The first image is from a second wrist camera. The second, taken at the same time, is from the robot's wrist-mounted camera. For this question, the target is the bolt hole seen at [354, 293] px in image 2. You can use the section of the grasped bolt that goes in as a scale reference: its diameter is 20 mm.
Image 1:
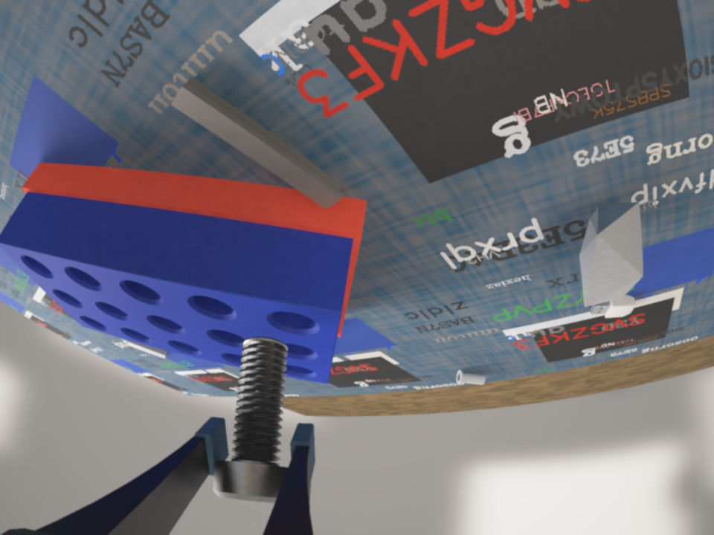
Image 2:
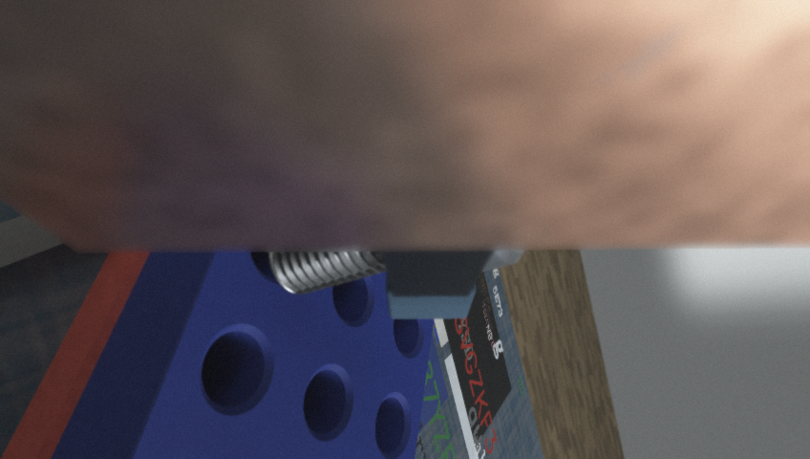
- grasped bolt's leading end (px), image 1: (265, 344)
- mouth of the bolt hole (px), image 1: (295, 352)
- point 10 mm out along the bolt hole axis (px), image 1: (292, 369)
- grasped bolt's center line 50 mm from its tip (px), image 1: (255, 461)
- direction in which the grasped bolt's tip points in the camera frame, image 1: [0.00, -0.83, 0.56]
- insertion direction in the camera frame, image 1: [0.12, -0.83, 0.54]
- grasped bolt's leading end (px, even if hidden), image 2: (293, 261)
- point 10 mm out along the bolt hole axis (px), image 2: (375, 291)
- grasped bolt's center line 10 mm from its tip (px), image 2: (318, 253)
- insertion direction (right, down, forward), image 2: [-0.83, 0.15, 0.54]
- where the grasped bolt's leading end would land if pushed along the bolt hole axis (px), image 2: (262, 266)
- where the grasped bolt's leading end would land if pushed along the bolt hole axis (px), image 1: (272, 316)

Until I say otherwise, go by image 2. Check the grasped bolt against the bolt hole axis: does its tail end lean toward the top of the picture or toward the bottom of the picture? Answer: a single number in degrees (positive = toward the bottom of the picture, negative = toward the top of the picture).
-7

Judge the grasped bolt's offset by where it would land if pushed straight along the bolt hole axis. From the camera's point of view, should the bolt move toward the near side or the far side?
Toward the far side.

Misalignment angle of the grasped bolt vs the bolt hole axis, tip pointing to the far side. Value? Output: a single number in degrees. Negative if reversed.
-2

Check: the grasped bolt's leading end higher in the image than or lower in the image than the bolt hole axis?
higher

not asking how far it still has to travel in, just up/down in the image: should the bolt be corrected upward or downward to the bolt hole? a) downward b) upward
a

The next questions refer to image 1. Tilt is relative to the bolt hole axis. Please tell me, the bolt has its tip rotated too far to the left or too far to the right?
Too far to the left.

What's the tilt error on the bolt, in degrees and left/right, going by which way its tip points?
6° left

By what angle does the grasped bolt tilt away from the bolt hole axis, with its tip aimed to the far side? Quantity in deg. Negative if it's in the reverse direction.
3

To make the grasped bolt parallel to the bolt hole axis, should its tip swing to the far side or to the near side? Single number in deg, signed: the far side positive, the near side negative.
-3

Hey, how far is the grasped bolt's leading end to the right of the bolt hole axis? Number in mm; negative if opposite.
-14.7
